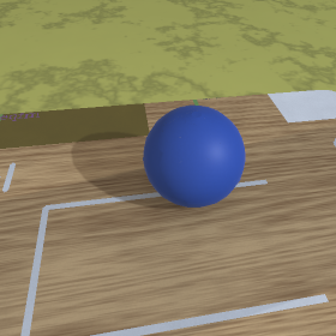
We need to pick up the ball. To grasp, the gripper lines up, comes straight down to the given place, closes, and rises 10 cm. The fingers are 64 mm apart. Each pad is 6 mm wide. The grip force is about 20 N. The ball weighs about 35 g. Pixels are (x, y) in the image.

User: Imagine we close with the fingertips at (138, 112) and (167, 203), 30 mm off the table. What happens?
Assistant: A finger catches its edge, and pushes it aside.
